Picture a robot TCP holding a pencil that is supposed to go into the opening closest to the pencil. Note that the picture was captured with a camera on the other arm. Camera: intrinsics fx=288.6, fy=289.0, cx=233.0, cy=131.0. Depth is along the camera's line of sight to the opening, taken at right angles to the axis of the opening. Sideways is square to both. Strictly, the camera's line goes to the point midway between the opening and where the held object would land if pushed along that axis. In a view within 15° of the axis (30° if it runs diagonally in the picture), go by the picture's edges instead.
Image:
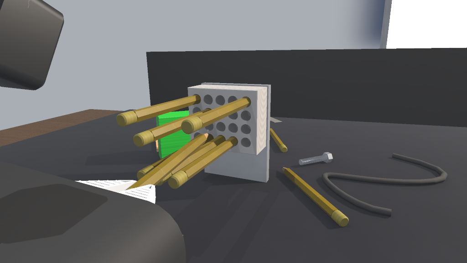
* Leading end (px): [208, 133]
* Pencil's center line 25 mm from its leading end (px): [197, 142]
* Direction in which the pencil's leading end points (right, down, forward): [0.31, -0.31, 0.90]
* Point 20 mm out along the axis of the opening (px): [212, 131]
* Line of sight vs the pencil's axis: 30°
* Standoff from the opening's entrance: 27.6 mm
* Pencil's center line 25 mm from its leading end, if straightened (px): [195, 140]
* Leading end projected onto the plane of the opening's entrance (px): [220, 126]
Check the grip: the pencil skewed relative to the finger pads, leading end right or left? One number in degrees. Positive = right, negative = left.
-5
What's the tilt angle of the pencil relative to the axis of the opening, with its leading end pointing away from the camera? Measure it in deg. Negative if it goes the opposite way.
2
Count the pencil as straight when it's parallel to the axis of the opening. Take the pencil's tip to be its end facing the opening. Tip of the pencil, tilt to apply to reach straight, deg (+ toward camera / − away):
2°
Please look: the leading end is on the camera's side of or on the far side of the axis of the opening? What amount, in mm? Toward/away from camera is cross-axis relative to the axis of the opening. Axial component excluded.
0.1 mm to the far side
